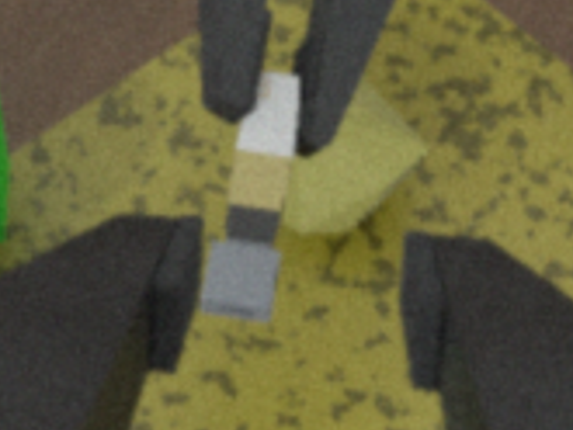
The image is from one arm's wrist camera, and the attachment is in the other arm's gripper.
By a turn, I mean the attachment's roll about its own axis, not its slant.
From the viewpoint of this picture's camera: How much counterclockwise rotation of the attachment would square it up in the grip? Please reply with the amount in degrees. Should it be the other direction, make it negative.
-32
